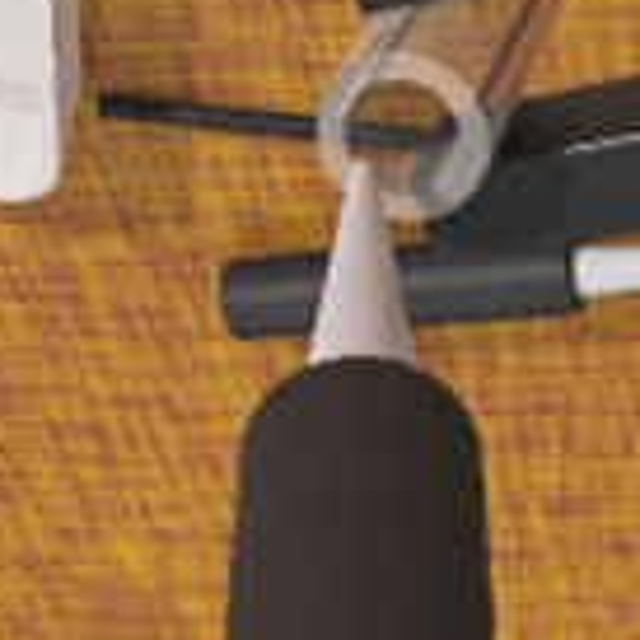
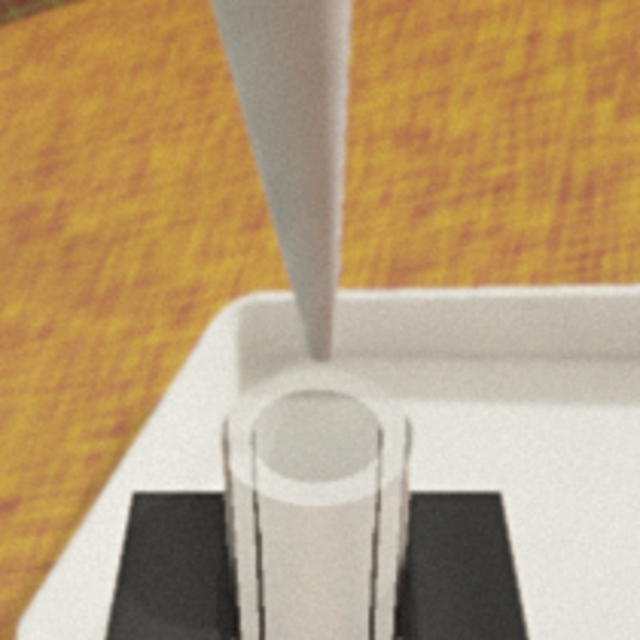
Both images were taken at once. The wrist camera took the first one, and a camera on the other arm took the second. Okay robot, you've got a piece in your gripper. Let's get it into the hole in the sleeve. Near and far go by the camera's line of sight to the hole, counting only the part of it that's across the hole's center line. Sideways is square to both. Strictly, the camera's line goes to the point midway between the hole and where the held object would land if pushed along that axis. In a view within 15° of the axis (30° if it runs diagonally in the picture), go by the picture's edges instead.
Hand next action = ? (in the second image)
Tilt the piece's tail end 4 deg right and 13 deg farther from the camera, pivoting on its leading end. Move the piece 0.2 cm closer to the camera. Then push it straight in.
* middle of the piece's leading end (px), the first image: (363, 171)
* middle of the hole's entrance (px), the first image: (402, 138)
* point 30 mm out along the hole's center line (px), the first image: (303, 314)
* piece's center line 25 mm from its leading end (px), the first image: (362, 327)
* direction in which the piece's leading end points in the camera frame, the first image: [0.00, -0.64, 0.76]
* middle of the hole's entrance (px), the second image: (316, 435)
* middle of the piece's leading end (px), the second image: (322, 352)
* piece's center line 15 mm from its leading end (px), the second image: (305, 203)
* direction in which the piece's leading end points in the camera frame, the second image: [0.07, 0.44, 0.89]
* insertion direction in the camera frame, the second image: [0.00, 0.63, 0.78]
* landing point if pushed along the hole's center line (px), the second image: (322, 420)
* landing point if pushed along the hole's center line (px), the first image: (382, 137)
